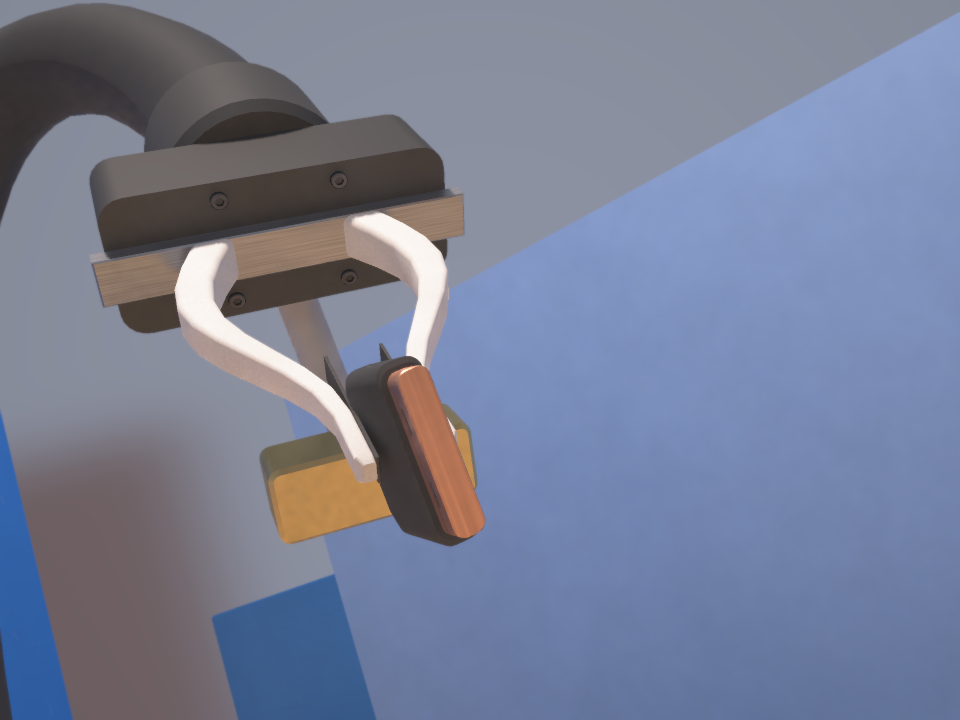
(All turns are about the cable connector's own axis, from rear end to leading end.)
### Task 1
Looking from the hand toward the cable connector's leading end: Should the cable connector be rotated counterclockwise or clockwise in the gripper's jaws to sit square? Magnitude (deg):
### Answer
8° counterclockwise
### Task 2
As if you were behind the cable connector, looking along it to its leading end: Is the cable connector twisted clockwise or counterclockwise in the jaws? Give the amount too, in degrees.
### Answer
8° clockwise
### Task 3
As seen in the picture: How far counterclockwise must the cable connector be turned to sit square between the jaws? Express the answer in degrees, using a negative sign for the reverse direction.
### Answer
-8
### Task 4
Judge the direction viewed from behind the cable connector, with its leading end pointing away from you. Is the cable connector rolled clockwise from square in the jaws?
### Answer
yes
